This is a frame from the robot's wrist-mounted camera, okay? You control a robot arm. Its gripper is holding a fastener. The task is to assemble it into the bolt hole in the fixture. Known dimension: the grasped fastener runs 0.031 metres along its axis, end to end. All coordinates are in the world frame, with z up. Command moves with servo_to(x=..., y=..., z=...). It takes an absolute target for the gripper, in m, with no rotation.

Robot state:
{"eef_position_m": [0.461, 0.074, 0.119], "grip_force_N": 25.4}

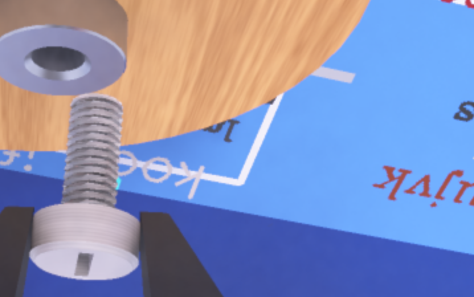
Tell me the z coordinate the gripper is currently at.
0.119
